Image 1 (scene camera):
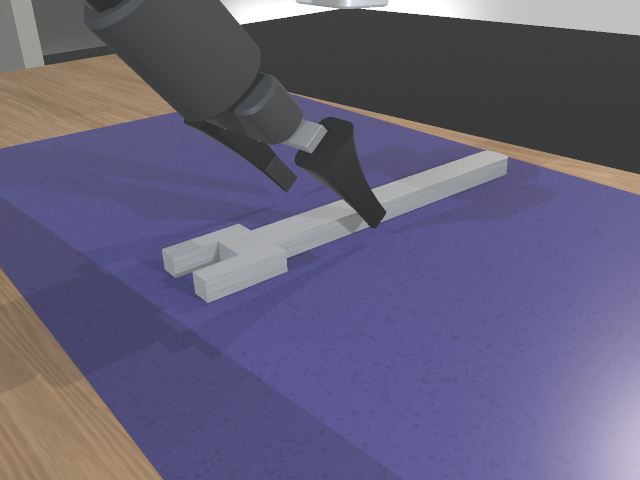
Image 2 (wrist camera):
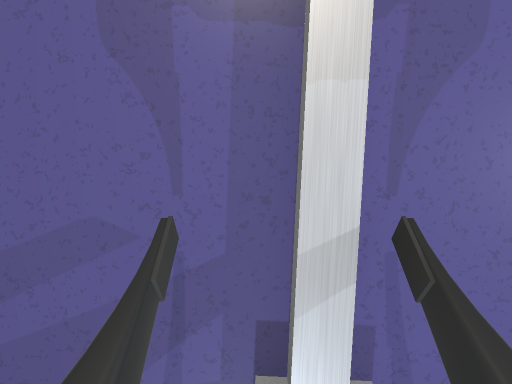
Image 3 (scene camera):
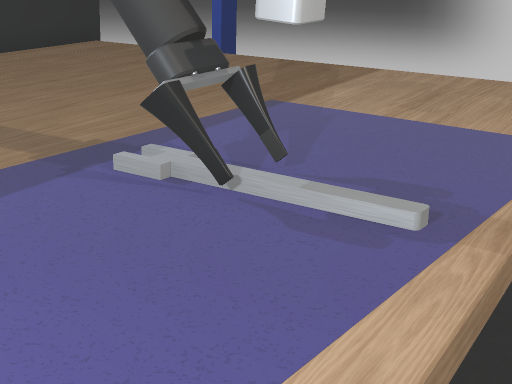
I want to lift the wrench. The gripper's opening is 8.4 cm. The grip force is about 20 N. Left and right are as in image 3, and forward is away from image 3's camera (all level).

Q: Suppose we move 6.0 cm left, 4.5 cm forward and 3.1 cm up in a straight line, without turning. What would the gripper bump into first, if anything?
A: Nothing
